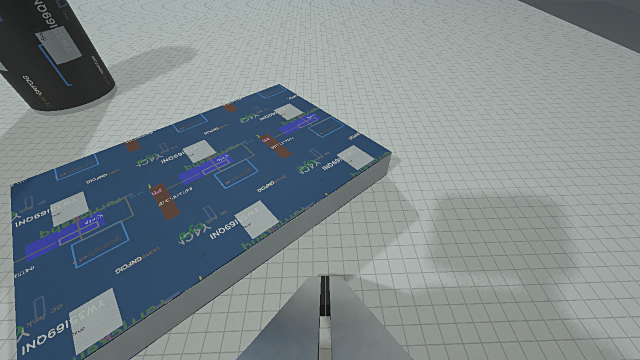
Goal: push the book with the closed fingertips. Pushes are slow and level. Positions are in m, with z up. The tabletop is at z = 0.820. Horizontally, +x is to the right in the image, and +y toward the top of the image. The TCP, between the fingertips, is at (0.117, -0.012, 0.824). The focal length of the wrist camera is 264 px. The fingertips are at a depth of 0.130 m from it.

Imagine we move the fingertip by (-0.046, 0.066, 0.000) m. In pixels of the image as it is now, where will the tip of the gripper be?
(254, 183)

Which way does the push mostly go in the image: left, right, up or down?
up

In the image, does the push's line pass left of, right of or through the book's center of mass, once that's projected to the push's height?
Right of it

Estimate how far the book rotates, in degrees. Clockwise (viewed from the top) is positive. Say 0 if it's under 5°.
-11

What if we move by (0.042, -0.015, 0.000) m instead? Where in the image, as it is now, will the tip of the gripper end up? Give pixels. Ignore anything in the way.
(418, 313)
